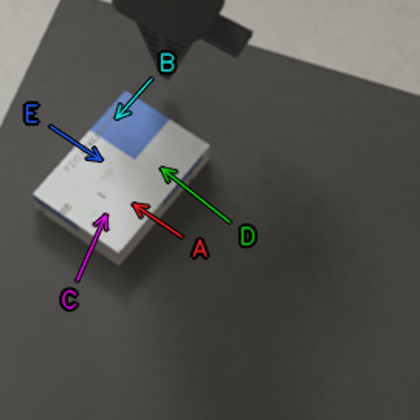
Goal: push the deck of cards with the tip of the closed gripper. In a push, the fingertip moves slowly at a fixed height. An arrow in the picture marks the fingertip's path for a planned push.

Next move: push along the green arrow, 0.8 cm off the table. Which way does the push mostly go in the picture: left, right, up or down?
left

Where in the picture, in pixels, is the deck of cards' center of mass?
(122, 176)

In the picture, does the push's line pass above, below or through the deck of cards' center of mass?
Above it

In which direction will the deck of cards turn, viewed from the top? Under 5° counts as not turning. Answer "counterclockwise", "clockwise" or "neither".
counterclockwise
